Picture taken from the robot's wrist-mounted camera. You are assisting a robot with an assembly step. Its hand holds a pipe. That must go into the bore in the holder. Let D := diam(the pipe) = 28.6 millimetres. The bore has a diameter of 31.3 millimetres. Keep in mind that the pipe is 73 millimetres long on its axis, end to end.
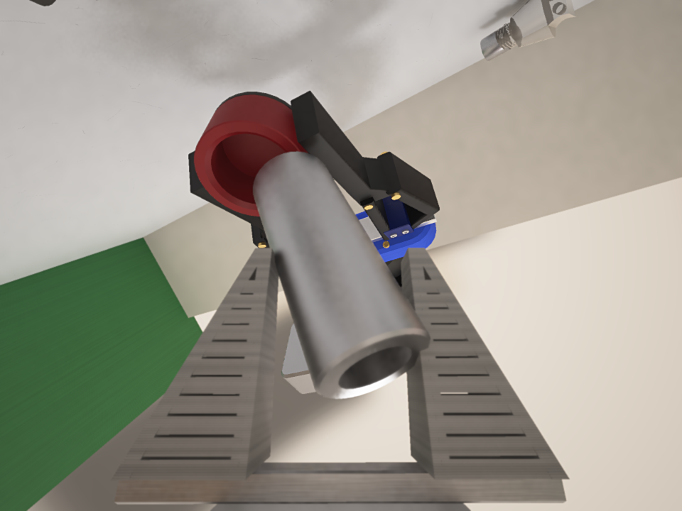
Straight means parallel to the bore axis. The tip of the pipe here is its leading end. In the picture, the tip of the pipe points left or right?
left
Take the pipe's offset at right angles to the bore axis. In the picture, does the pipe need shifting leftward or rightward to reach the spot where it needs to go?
It needs shifting leftward.
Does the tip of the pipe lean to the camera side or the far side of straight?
It leans to the far side, by 8°.
